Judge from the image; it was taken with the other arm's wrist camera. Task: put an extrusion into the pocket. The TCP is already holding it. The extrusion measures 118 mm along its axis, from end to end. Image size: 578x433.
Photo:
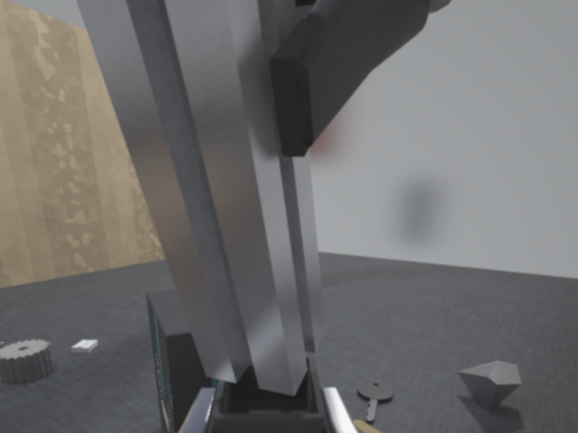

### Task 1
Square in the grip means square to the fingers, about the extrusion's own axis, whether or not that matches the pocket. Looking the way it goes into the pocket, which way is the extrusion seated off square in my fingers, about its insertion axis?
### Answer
Clockwise

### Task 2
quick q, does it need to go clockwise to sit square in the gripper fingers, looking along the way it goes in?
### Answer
no

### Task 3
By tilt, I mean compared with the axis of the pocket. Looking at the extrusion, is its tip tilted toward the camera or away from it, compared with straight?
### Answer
away

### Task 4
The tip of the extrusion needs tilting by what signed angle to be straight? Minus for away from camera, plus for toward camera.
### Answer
+6.2°

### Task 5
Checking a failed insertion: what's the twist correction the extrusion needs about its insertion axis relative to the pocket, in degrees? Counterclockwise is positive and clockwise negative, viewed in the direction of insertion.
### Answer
25.2°

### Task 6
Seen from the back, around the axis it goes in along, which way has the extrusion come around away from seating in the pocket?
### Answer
Clockwise

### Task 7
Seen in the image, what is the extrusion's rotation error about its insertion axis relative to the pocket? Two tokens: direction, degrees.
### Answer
clockwise 25.2

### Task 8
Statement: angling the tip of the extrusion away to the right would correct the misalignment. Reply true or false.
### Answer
false

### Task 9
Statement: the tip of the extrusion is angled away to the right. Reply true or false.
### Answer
true

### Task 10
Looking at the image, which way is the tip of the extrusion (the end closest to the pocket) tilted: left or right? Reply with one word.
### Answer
right
